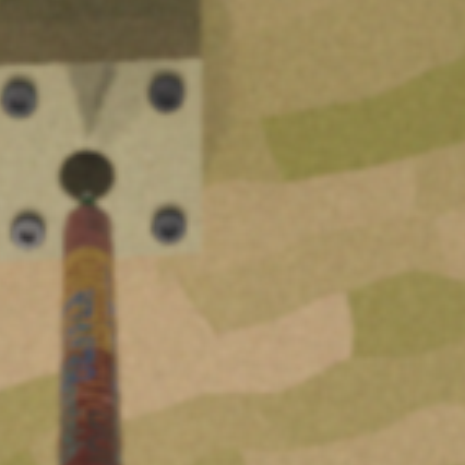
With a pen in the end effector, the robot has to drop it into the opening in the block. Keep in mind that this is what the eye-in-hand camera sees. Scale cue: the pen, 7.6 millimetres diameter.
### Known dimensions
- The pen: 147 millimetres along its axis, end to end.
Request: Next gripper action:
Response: It's lined up and straight, so slide it straight in.

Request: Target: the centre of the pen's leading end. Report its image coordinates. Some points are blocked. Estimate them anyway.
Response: [87, 194]

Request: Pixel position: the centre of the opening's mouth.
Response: [87, 176]

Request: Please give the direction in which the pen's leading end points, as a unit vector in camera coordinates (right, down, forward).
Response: [-0.02, -0.47, 0.88]

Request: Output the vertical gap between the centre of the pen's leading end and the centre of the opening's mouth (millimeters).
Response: 7.3

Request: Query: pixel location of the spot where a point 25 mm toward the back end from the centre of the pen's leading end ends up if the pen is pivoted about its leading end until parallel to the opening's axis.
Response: [88, 266]

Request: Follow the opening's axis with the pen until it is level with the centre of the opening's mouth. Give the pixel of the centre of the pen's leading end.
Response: [87, 175]
